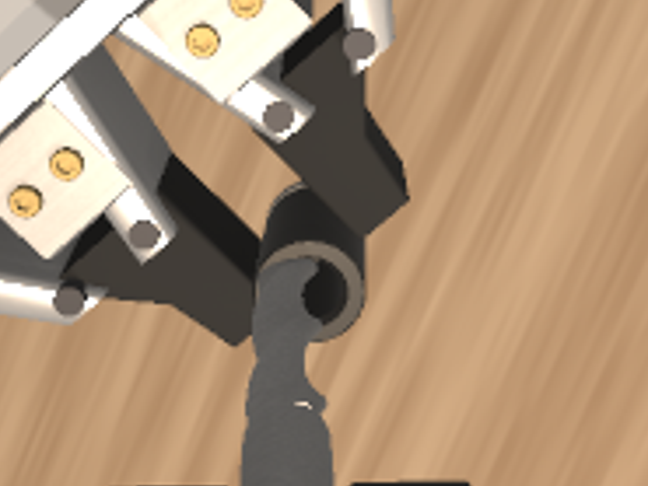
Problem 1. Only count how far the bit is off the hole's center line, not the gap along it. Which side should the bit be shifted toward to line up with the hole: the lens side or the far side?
the far side
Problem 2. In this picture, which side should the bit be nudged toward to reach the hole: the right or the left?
It should be nudged toward the right.
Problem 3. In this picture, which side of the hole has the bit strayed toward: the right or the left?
It has strayed toward the left.
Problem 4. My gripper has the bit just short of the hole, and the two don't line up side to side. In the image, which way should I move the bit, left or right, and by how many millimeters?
Right, 3 mm
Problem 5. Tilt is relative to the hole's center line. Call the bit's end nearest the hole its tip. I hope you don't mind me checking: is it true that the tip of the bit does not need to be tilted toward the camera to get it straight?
No
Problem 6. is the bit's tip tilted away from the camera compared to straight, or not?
yes
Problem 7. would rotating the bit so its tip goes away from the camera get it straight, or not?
no
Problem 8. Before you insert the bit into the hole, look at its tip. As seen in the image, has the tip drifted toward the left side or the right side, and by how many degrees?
The left side, 2.7 degrees
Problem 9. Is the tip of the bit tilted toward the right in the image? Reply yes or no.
no
